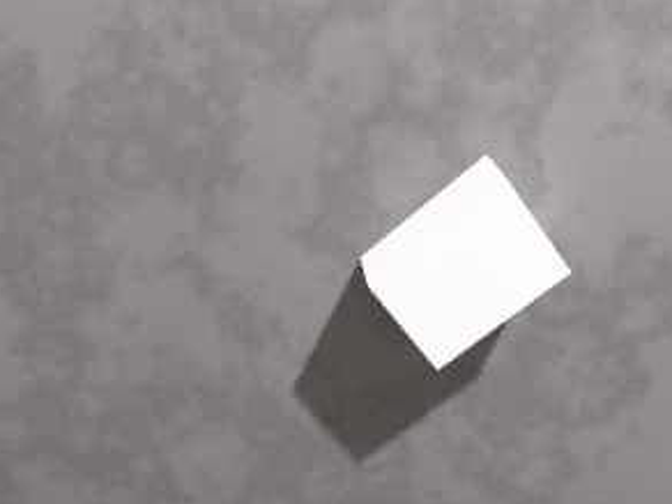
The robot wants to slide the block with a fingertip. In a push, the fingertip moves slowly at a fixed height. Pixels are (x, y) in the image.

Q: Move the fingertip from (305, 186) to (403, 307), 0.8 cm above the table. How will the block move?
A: It slides, and turns counterclockwise by about 40° (seen from above).
